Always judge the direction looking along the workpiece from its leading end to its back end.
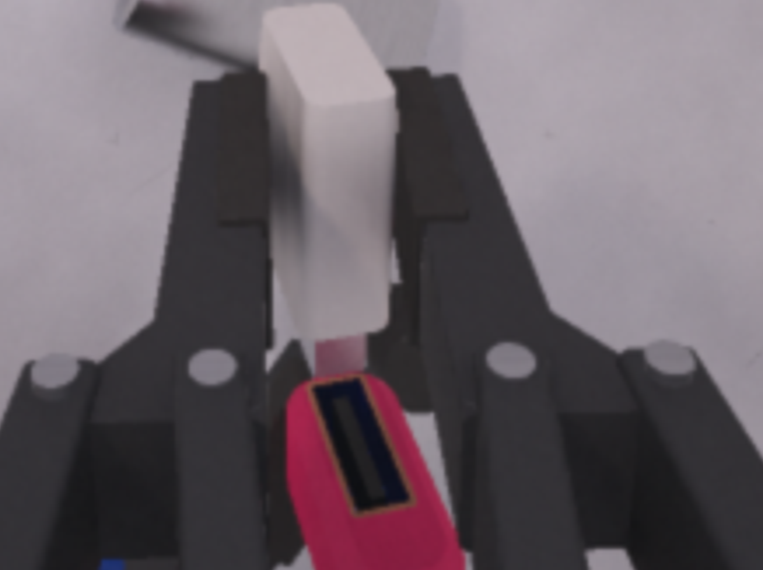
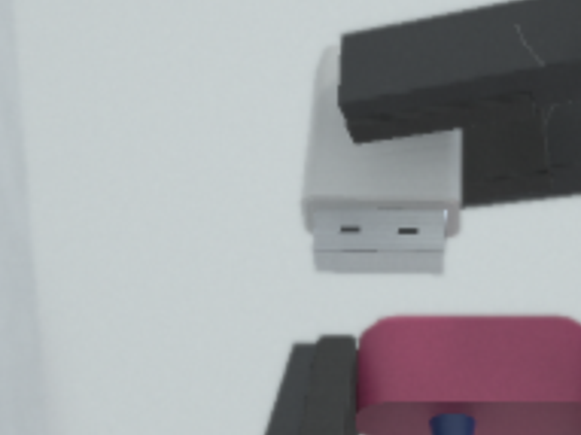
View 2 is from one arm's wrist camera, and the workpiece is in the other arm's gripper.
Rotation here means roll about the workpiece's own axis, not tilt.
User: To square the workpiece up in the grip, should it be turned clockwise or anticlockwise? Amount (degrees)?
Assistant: Anticlockwise, 13°
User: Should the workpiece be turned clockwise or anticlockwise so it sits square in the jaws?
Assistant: Anticlockwise
